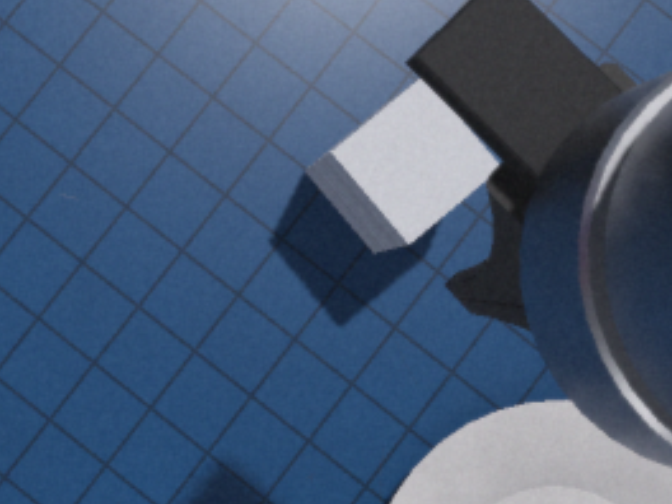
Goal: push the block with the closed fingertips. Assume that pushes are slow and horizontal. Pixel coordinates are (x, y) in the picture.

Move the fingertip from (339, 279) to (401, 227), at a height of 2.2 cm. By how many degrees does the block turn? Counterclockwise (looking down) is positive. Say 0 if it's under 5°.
17
